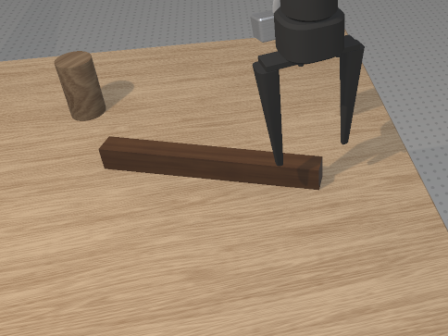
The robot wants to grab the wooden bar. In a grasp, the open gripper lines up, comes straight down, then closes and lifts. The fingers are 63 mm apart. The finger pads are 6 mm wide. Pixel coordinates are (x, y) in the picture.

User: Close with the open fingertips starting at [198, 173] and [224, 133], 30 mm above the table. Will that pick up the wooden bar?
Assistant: No.
